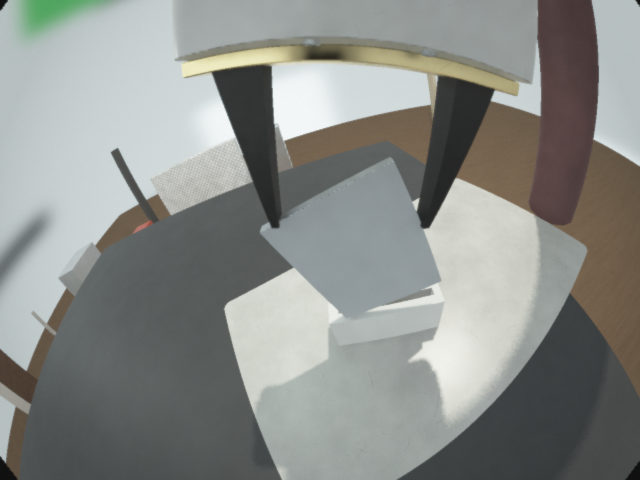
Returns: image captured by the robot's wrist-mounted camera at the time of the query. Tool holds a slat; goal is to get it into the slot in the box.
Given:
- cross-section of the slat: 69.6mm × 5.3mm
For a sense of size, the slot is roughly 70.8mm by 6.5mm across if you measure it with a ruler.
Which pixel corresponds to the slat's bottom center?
(392, 298)
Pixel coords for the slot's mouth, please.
(386, 301)
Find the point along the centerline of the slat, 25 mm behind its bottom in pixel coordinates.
(378, 278)
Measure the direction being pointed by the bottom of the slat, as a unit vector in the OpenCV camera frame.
[0.53, 0.67, 0.53]
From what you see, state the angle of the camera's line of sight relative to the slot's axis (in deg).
35°
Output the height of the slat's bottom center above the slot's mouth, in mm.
11.4 mm
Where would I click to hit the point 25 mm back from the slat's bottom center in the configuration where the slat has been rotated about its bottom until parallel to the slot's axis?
(390, 274)
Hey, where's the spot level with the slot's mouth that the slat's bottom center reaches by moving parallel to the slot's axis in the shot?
(392, 307)
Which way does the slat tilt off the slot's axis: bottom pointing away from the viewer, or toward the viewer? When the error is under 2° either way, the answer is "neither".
Away
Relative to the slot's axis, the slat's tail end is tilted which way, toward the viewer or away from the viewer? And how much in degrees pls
Toward, 2°
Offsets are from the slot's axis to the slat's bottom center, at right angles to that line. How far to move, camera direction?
6.1 mm away from the camera.
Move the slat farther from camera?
Yes
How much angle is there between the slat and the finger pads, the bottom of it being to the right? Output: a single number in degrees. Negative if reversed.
32
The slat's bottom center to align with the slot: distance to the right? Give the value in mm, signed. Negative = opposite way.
-4.1
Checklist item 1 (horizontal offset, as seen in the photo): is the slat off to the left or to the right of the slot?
Right
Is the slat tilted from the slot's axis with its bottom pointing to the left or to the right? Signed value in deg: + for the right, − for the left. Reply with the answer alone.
17
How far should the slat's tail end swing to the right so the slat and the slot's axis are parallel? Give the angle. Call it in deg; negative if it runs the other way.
17
